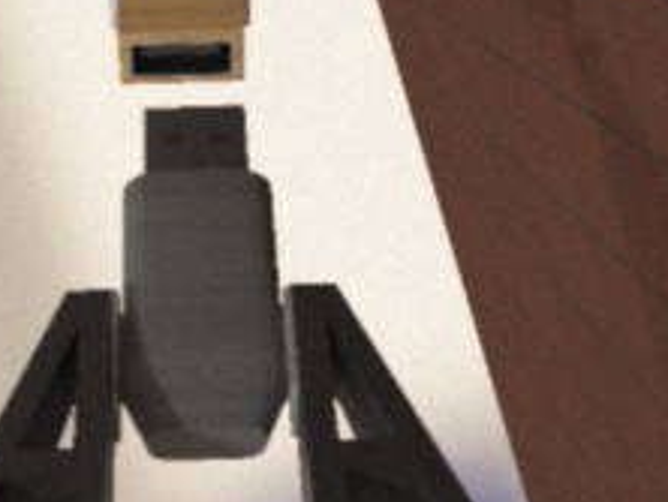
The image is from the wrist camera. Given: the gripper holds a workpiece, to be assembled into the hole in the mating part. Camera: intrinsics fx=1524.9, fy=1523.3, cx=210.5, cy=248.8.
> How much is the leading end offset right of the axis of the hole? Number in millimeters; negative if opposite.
1
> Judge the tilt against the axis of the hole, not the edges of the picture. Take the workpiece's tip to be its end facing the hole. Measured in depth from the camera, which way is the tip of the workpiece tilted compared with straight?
Toward the camera
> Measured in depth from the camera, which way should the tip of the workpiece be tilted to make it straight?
Away from the camera
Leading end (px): (194, 117)
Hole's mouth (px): (181, 59)
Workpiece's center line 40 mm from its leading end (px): (205, 397)
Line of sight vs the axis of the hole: 37 degrees
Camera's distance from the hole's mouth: 18.8 cm
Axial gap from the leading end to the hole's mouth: 10 mm
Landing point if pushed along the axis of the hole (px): (192, 63)
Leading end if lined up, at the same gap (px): (182, 113)
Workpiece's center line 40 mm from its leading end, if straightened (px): (202, 375)
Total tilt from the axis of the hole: 5 degrees
